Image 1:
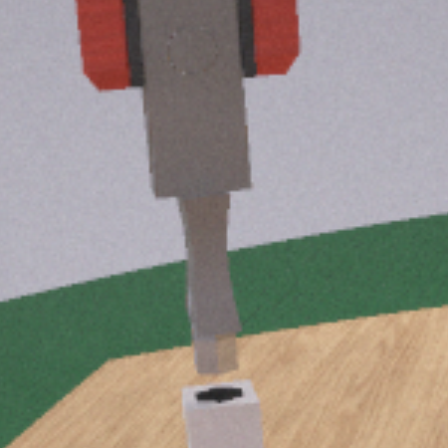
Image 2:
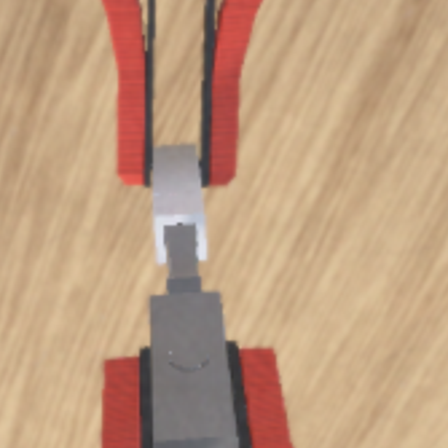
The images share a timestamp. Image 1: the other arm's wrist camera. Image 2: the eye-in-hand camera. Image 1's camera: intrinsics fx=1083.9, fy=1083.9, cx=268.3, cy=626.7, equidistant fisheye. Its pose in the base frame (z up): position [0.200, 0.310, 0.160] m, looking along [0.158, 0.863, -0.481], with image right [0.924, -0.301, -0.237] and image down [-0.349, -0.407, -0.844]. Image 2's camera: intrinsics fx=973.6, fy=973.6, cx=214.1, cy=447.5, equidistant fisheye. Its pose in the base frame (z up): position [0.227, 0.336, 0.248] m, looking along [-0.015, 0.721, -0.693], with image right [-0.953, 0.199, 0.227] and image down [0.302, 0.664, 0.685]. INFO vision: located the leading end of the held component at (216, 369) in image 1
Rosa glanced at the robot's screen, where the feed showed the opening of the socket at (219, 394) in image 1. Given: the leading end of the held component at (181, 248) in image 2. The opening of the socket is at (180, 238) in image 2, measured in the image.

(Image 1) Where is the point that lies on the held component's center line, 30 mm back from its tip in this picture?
(189, 74)
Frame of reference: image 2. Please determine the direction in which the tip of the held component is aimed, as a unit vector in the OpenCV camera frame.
[-0.06, -0.68, 0.73]
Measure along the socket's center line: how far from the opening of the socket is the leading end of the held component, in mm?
2.8 mm
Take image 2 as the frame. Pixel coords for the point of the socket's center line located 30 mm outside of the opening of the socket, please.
(189, 366)
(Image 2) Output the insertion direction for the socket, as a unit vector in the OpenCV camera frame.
[-0.06, -0.68, 0.73]
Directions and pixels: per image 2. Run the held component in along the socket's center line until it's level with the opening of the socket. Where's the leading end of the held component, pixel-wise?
(180, 238)
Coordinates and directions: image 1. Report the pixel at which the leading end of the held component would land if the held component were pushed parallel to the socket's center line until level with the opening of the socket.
(219, 394)
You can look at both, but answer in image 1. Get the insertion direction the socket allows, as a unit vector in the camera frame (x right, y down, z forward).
[0.07, 0.86, 0.50]
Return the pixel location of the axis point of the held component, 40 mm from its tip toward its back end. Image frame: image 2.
(195, 437)
